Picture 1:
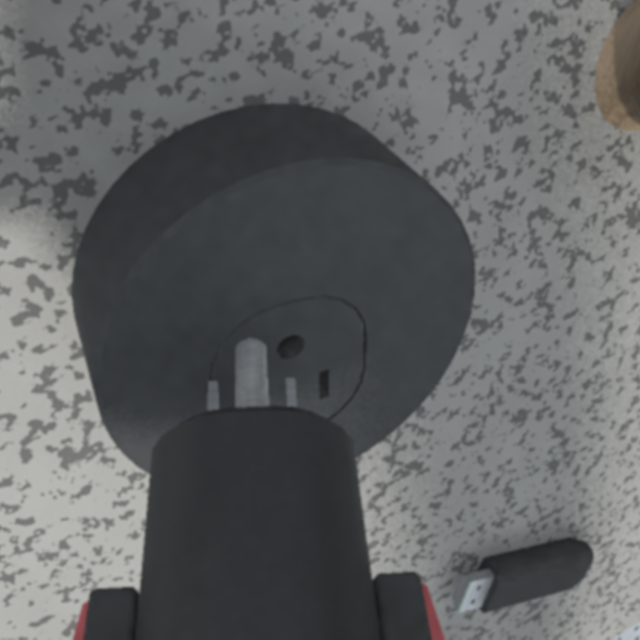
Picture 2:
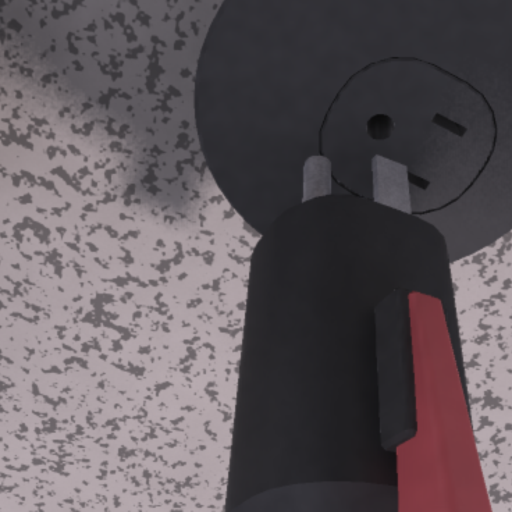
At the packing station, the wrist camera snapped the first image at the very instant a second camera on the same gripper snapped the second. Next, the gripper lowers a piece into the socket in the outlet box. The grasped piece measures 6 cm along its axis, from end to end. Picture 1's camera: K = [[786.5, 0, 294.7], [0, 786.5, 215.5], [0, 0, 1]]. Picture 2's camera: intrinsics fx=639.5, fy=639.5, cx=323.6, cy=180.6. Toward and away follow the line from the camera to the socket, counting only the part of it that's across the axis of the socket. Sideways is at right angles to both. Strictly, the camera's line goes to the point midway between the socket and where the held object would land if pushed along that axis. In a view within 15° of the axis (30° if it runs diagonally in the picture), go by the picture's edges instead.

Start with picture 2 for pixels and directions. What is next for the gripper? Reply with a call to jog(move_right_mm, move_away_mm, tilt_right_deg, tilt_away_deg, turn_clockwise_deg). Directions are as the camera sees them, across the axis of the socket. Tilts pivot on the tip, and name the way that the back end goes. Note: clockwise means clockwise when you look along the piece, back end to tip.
jog(11.9, -2.0, 4, -20, 0)
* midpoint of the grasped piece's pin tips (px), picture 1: (251, 370)
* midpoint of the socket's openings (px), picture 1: (291, 372)
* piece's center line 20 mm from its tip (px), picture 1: (254, 480)
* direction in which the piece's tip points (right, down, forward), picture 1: [-0.06, -0.64, 0.76]
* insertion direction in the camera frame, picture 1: [-0.37, -0.47, 0.80]
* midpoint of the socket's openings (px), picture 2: (407, 140)
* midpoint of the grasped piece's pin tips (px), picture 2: (346, 173)
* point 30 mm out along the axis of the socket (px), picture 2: (430, 226)
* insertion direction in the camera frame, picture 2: [0.01, -0.47, 0.88]
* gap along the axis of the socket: 5.3 mm
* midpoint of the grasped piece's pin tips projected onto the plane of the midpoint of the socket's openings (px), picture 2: (345, 160)
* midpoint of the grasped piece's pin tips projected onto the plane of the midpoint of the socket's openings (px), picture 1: (241, 350)
